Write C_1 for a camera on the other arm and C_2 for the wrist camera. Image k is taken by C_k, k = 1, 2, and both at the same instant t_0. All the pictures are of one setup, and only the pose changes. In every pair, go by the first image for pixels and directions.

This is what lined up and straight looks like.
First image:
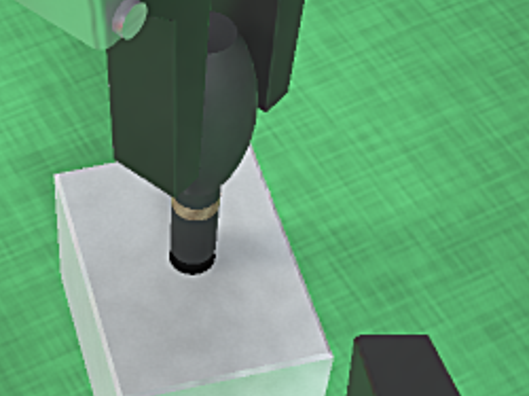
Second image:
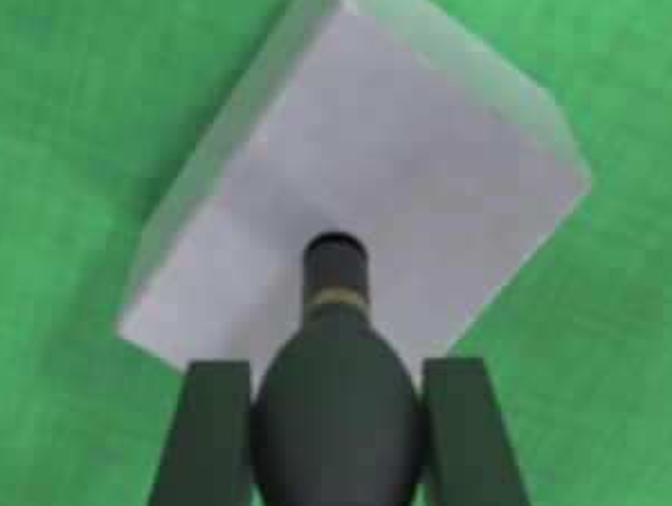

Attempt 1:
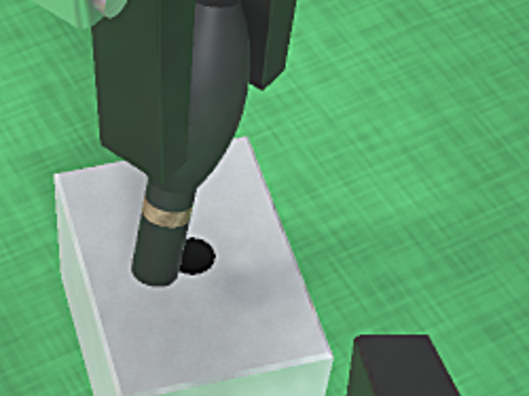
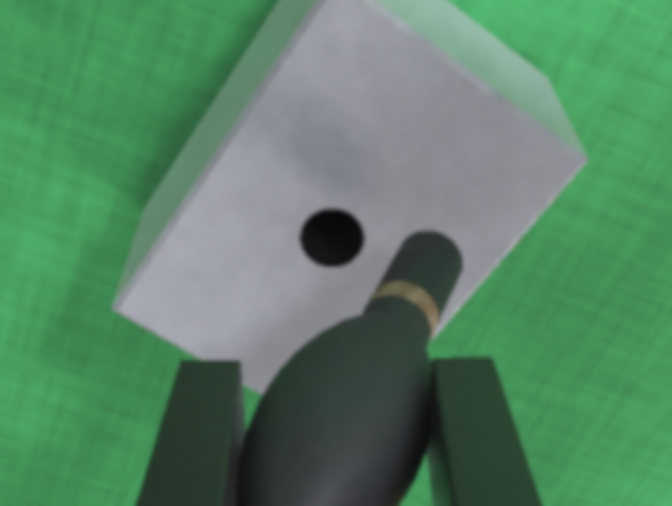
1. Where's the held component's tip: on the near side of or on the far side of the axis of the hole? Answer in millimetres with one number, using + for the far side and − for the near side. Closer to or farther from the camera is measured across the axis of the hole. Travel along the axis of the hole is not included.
-10.0
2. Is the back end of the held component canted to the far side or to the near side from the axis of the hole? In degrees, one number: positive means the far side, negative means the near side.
18.1
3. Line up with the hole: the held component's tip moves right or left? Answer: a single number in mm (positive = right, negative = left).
6.4
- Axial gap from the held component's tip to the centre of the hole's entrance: 7.8 mm

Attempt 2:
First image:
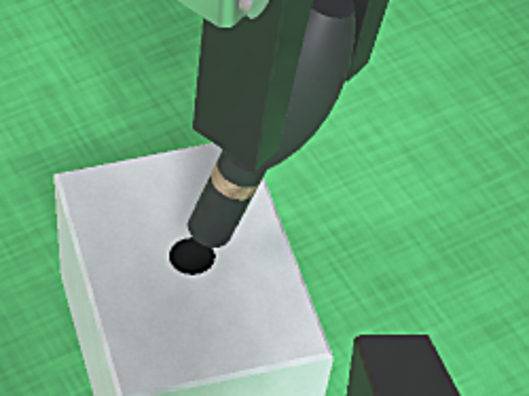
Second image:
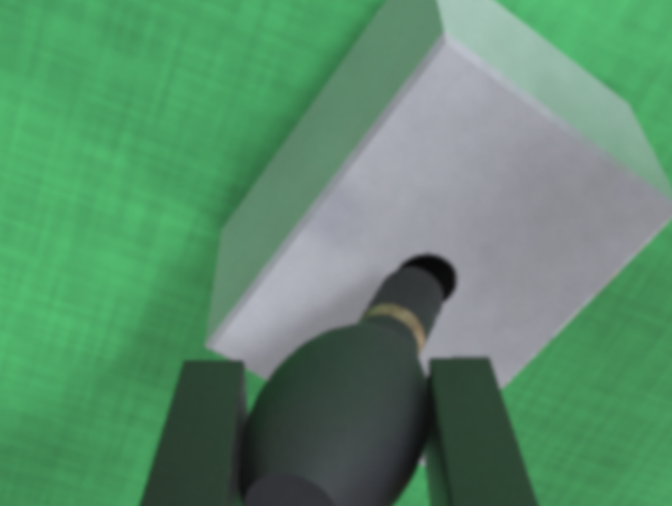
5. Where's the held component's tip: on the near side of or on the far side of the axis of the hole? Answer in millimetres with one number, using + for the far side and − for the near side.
0.9
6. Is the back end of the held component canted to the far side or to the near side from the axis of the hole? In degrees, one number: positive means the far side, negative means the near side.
7.3
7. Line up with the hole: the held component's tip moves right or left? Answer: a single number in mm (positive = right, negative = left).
-2.6
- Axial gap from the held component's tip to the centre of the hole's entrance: 6.2 mm

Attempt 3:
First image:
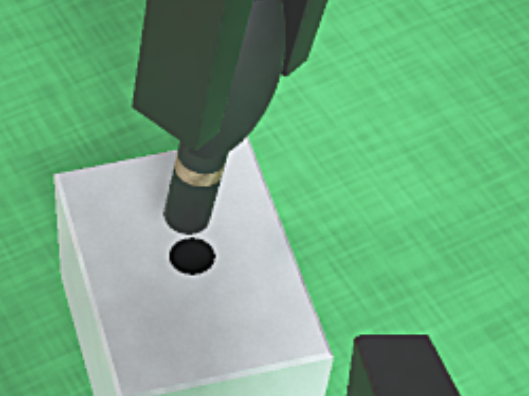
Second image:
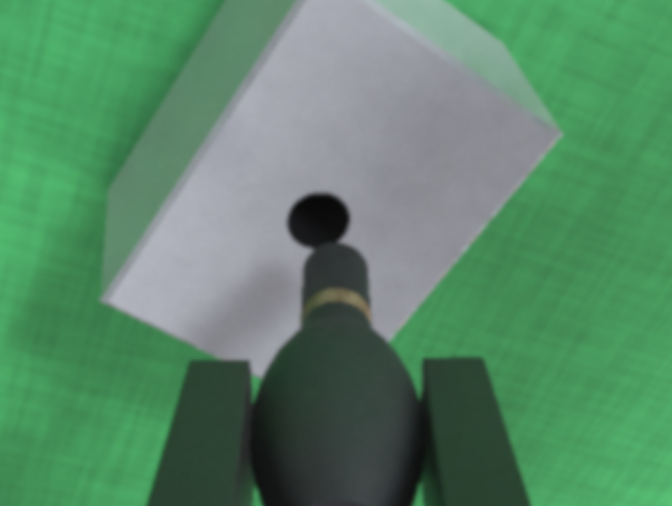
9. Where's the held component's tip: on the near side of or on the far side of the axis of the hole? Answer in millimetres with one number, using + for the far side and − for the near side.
0.0
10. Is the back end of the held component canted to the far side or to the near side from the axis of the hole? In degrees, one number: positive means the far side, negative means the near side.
3.1
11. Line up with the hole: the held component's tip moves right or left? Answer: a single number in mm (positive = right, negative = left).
1.4
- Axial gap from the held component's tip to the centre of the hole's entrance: 10.6 mm
